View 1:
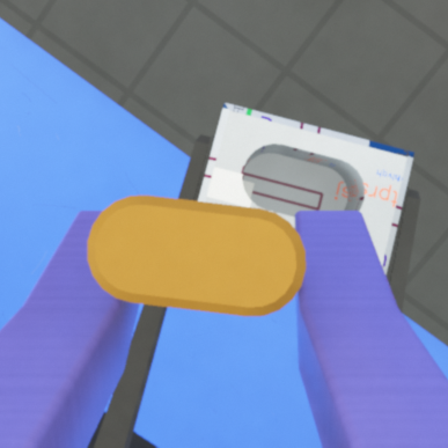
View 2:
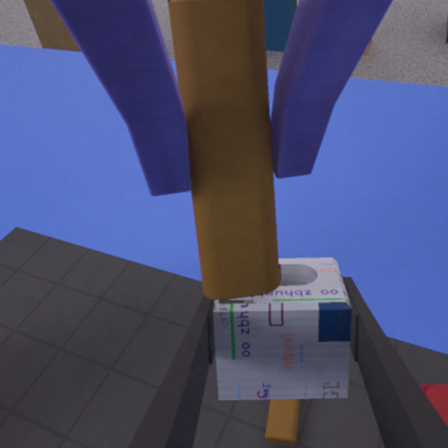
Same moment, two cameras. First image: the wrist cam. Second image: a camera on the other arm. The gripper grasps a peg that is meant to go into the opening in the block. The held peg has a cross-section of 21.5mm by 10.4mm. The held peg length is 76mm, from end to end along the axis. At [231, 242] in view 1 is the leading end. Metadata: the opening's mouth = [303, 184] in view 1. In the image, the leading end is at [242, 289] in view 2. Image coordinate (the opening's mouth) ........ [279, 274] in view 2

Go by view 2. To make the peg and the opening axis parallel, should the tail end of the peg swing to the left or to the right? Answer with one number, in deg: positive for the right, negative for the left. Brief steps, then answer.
Leading end at [242, 289]
50 mm back along its center line: [226, 110]
If it were straight, that would be at [234, 109]
The difference has a component of 8.9 px to the left
At about 4.11 px/mm, that's 8.9 / 4.11 = 2.2 mm
Its tail end leans asin(2.2 / 50) = 3° that way, so its leading end points to the right
Final answer: +3
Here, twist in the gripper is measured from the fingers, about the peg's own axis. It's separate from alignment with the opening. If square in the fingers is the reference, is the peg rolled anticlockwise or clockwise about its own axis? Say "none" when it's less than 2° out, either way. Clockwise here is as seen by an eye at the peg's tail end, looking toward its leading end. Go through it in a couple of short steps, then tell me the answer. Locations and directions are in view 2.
Across its leading end, its midline runs from [207, 293] to [276, 284]
Square in the fingers, that would run from [207, 295] to [275, 282]
So it's rolled about 7° clockwise
Final answer: Clockwise
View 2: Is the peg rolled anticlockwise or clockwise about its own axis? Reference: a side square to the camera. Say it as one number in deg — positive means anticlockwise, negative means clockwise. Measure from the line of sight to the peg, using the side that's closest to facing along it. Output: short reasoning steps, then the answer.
Across its leading end, its midline runs from [207, 293] to [276, 284]
Square to the camera, that would run from [207, 293] to [276, 285]
So it's rolled about 2° anticlockwise
Final answer: +2
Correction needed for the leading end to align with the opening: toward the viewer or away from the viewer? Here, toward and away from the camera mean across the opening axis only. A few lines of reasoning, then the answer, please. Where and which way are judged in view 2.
Leading end at [242, 289], opening at [279, 274]
Gap along the axis ≈ 4.0 mm
Pushed straight in, it lands at [242, 301]
Its miss has a component of 25.5 px toward the viewer
Scale that way ≈ 1.87 px/mm
Offset = 25.5 / 1.87 = 13.6 mm
Final answer: Away
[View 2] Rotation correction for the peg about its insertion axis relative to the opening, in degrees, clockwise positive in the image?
+8
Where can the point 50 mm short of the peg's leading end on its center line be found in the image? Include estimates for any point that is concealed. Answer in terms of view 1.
[213, 248]
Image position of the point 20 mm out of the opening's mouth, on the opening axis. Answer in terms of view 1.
[313, 180]
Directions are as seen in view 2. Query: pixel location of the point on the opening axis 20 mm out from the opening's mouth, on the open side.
[278, 215]
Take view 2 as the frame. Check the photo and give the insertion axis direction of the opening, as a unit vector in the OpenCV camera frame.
[0.02, 0.95, 0.30]
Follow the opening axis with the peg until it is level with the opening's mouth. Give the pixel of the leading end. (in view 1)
[231, 241]
